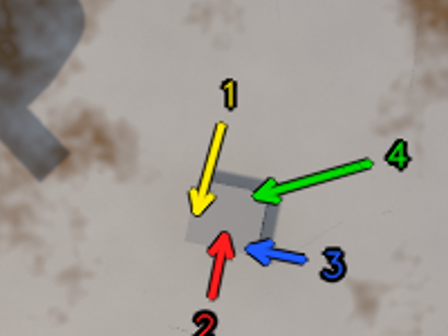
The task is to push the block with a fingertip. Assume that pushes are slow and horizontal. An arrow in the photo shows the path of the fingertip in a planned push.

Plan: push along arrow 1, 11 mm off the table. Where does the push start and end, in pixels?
From (221, 125) to (197, 211)

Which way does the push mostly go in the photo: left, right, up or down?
down

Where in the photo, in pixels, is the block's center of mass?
(228, 217)

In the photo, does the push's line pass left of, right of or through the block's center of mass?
Left of it

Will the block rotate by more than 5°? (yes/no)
yes
